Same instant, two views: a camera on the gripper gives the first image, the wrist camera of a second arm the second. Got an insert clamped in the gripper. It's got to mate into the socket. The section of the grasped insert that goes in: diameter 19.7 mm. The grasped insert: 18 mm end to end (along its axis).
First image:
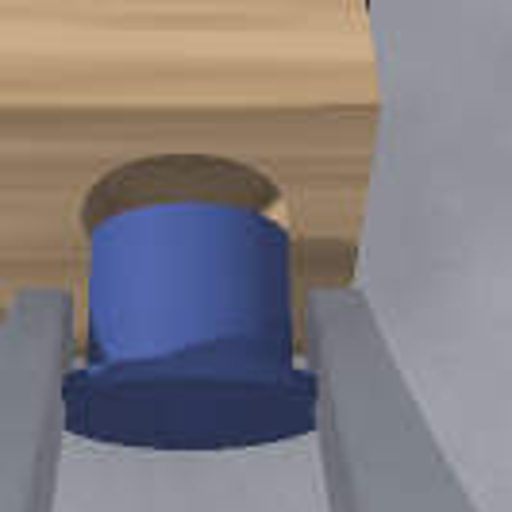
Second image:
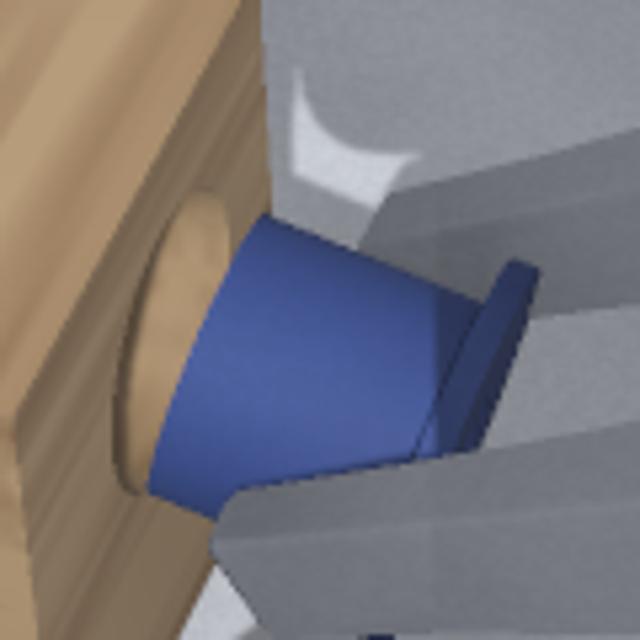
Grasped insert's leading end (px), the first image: (189, 243)
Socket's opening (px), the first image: (184, 219)
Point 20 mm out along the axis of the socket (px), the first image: (185, 394)
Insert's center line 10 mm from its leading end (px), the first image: (189, 338)
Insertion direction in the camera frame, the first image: [-0.03, -0.68, 0.73]
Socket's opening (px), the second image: (171, 340)
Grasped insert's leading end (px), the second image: (208, 354)
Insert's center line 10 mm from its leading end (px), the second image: (350, 412)
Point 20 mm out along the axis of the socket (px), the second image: (462, 412)
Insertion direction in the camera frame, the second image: [-0.95, -0.22, 0.23]
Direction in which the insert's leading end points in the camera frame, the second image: [-0.92, -0.38, 0.07]
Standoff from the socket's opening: 2.3 mm
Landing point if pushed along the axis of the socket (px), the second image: (174, 345)
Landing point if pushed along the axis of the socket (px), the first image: (189, 225)
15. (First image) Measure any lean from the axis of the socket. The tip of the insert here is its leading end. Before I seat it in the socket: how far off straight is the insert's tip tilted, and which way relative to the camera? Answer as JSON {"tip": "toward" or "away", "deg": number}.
{"tip": "toward", "deg": 13}
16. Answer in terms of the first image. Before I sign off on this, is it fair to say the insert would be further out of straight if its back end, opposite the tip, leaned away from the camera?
Yes
